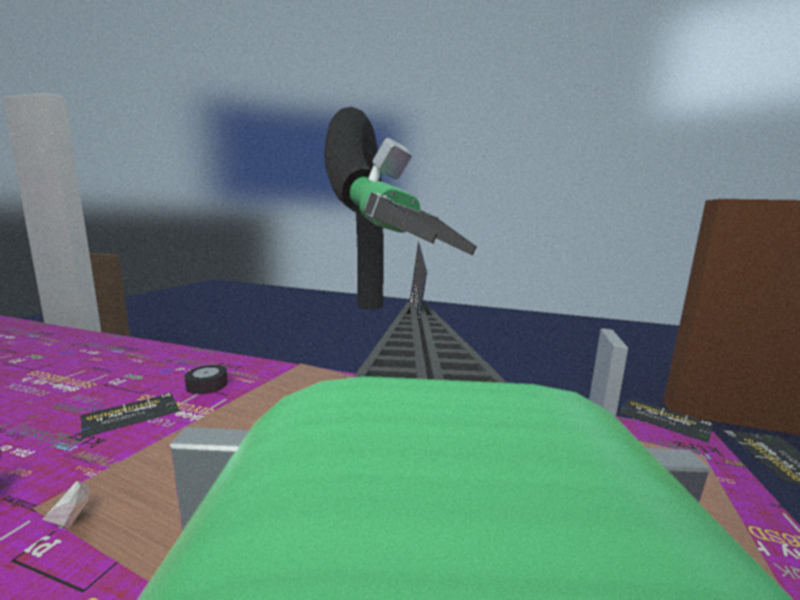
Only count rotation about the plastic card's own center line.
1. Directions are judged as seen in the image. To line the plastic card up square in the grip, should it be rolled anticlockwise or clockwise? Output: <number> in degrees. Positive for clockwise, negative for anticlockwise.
-5
